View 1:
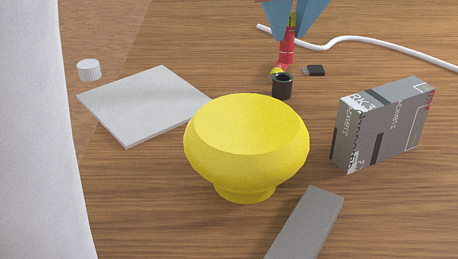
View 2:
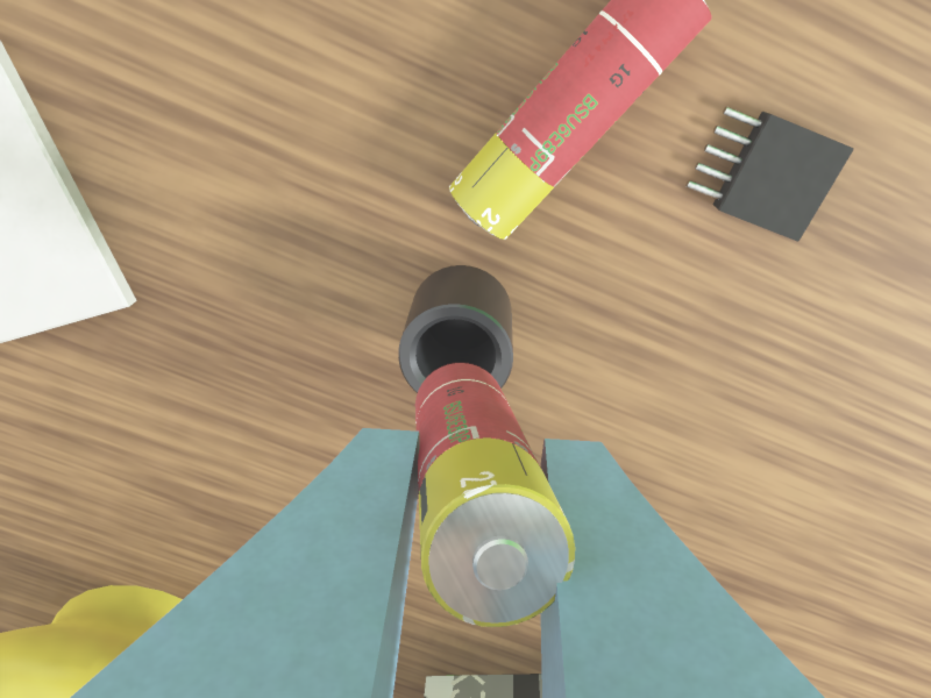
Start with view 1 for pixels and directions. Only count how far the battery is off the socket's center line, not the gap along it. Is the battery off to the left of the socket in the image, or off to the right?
It's off to the right.
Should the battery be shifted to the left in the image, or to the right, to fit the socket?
It should be shifted to the left.
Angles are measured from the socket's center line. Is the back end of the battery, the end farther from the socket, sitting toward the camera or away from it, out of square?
Away from it
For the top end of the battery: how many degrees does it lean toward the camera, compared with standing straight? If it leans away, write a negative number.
-15°
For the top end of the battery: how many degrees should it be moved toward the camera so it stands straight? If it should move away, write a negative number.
+15°
